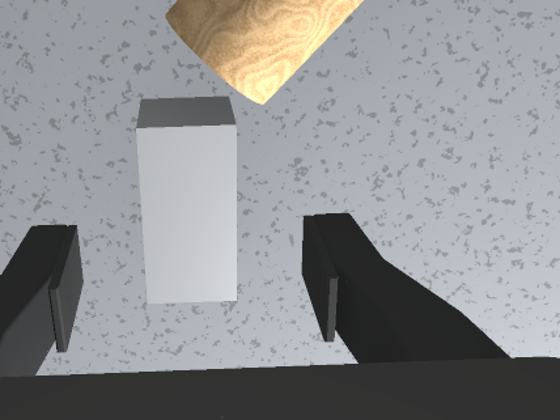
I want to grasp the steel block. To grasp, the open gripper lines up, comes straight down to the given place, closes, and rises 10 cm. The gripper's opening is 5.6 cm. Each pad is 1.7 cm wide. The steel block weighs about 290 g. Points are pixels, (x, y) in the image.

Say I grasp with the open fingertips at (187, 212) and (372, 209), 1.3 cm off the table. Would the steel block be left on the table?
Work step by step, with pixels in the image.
Way in: a finger hits the steel block at (186, 205).
Answer: Yes.
